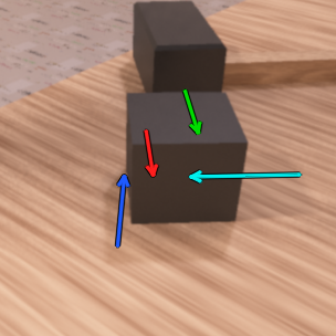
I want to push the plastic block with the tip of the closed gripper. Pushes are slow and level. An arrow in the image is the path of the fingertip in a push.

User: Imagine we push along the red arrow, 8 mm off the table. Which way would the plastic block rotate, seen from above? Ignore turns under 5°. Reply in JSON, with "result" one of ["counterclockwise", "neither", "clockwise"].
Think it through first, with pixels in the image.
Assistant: The push goes from (146, 131) to (153, 174).
In the image, it goes mostly down.
The center of mass is at (179, 155). Projected to the push's height, it's at (177, 181).
The push's line passes left of the center of mass.
Pushing down, left of the center of mass, turns it counterclockwise.
Answer: {"result": "counterclockwise"}
